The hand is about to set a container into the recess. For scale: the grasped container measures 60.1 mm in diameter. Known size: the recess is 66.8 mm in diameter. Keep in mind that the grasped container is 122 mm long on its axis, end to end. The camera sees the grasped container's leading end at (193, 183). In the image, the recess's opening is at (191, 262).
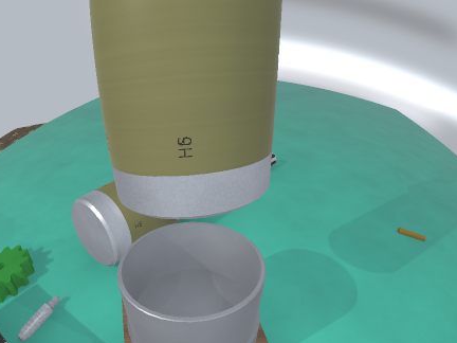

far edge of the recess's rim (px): (190, 223)
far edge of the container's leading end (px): (193, 160)
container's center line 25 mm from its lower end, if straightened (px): (194, 125)
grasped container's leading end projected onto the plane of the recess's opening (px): (194, 258)
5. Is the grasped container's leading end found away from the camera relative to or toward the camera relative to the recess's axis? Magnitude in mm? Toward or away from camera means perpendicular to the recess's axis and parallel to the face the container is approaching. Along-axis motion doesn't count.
2.9 mm away
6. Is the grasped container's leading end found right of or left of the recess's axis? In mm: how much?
1.4 mm right
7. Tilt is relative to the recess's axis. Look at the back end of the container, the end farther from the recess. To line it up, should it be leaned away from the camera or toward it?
Toward it
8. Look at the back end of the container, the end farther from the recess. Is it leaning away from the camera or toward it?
Away
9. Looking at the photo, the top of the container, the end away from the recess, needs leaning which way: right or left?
right
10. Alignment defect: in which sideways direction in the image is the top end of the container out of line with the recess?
Left
